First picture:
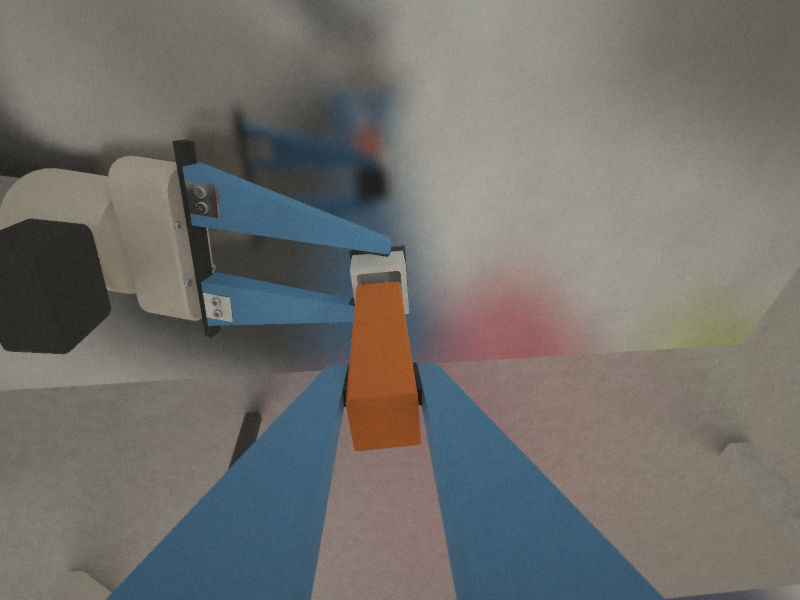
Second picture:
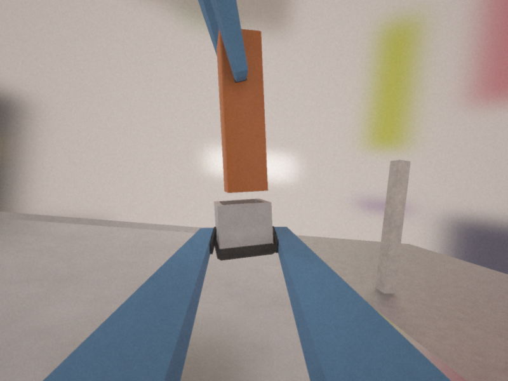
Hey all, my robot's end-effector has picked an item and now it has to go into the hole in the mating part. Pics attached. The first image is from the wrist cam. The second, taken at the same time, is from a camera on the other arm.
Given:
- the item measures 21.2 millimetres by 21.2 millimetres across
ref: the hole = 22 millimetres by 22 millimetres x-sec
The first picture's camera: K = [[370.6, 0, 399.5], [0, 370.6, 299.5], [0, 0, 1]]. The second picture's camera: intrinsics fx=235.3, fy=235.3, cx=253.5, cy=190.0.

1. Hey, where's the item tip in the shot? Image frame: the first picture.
(380,302)
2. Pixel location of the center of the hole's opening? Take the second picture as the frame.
(240,201)
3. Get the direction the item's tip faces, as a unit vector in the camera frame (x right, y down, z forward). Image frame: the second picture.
[0.05, 1.00, 0.05]
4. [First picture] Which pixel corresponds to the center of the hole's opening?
(380,292)
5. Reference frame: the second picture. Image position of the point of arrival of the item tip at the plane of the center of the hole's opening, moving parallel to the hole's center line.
(245,201)
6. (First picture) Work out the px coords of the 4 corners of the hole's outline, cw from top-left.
(356,274), (400,270), (403,309), (361,313)
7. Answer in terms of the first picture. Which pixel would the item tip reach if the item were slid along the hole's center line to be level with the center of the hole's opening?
(380,297)
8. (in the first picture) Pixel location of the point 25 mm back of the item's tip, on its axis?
(381,328)
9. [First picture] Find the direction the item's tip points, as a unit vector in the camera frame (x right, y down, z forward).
[-0.06, -0.45, 0.89]
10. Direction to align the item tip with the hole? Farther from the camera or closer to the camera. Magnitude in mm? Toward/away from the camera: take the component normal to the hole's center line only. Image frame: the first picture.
2.8 mm closer
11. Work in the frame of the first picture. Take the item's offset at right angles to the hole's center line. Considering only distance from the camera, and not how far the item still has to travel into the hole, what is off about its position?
It is too far from the camera
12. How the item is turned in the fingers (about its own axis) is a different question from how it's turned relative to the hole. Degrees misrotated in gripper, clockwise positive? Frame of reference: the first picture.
-5.1°
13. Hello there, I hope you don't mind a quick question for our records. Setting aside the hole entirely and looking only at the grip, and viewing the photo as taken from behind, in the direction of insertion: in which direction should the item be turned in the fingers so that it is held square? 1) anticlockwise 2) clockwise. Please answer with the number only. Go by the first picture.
2
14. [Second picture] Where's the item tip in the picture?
(245,190)
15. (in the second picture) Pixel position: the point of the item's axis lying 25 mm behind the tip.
(242,145)
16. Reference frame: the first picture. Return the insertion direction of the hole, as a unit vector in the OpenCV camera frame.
[-0.06, -0.45, 0.89]
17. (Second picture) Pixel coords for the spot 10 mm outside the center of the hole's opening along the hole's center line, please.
(239,183)
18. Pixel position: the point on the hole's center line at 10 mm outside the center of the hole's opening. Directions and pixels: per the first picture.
(380,301)
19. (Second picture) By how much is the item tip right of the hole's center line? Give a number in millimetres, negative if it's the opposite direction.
2.9
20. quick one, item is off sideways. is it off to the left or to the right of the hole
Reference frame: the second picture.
to the right
